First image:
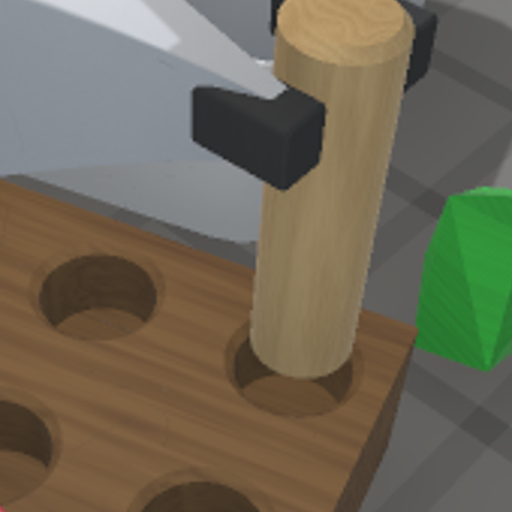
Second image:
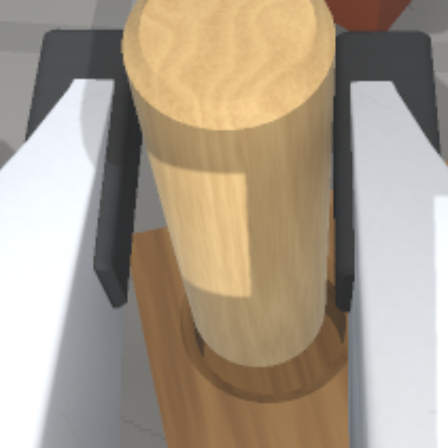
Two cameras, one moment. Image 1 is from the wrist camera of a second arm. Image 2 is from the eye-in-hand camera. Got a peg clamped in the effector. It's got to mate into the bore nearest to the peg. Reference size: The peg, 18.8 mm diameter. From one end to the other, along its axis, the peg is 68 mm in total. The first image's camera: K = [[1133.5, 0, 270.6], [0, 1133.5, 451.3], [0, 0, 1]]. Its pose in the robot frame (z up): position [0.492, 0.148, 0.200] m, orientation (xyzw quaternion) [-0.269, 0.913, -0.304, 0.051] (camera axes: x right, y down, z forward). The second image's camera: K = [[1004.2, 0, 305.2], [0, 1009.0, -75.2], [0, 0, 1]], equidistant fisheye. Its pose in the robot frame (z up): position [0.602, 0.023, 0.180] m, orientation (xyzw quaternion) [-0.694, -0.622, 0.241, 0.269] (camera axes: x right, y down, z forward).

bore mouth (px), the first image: x=294, y=361
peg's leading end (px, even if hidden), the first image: x=300, y=344
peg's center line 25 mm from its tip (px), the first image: x=314, y=245
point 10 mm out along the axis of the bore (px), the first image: x=299, y=325
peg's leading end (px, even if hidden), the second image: x=259, y=308
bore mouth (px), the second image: x=269, y=318
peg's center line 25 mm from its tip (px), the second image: x=250, y=237
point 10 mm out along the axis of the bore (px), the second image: x=267, y=293
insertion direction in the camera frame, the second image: [0.00, 0.67, 0.74]
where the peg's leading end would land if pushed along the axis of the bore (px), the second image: x=260, y=317
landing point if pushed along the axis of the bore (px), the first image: x=298, y=357
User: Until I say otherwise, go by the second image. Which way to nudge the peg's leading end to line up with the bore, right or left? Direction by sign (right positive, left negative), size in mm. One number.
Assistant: 1.3
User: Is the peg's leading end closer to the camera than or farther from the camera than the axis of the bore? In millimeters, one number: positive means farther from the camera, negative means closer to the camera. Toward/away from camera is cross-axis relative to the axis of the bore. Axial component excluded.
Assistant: 0.2
